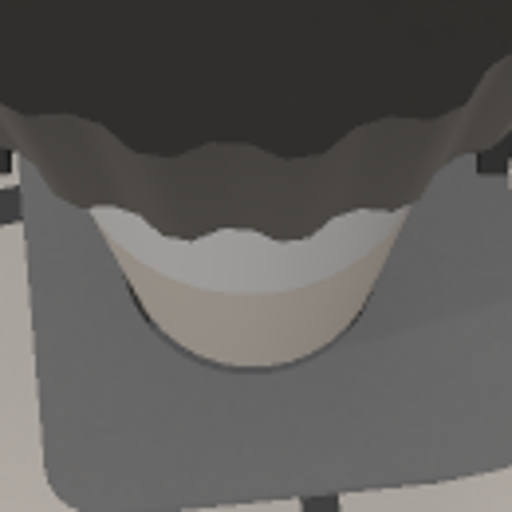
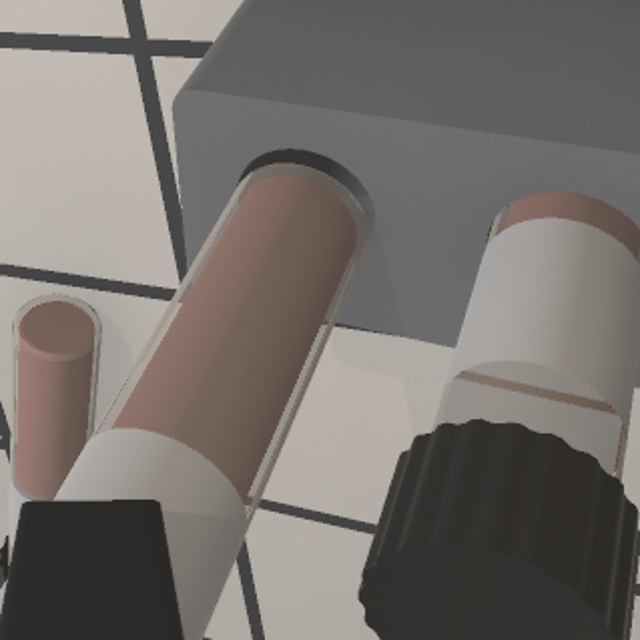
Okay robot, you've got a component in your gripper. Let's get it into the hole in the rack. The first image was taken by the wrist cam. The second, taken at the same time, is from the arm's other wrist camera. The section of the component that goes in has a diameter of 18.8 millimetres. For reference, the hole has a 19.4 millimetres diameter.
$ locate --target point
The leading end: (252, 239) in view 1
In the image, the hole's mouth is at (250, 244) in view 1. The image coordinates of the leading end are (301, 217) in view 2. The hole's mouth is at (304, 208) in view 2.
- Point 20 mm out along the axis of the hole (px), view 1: (251, 202)
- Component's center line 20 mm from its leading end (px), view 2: (253, 313)
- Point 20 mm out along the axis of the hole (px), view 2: (257, 303)
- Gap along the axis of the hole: 0.18 cm
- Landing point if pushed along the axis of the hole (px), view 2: (305, 209)
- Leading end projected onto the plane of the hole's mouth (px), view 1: (252, 242)
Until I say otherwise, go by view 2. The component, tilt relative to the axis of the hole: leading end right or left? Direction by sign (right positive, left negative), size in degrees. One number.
0
